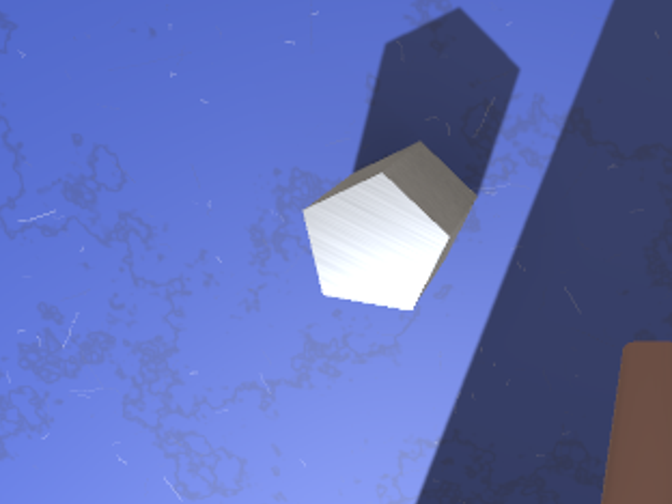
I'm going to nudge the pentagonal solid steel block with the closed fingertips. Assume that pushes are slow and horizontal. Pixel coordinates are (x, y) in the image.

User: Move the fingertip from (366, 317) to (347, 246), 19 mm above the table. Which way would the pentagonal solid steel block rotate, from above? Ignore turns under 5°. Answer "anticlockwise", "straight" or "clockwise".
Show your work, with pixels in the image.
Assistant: In the image, it goes mostly up.
The center of mass is at (394, 223).
The push's line passes left of the center of mass.
Pushing up, left of the center of mass, turns it clockwise.
Answer: clockwise
